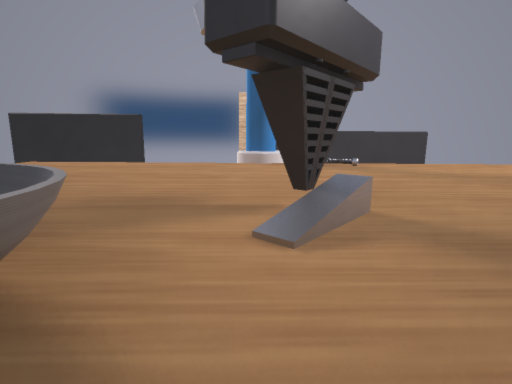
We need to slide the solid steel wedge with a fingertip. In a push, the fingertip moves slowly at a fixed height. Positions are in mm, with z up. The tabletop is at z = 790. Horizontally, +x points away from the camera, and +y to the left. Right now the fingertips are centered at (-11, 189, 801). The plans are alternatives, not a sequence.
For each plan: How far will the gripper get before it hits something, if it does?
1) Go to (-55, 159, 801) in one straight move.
About 10 mm
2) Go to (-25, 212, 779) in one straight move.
About 19 mm
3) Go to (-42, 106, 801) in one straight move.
About 10 mm
